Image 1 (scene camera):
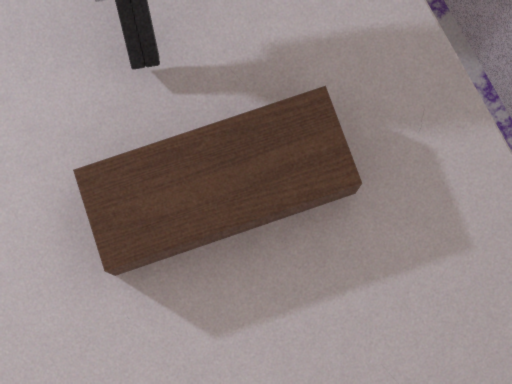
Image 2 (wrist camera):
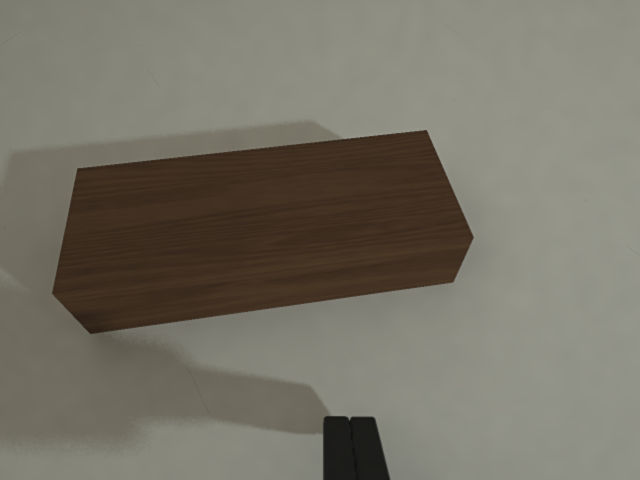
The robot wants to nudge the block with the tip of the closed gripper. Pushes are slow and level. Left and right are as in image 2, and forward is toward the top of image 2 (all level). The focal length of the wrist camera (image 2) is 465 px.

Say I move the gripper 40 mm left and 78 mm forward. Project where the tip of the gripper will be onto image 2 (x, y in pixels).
(254, 252)

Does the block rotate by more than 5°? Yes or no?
Yes
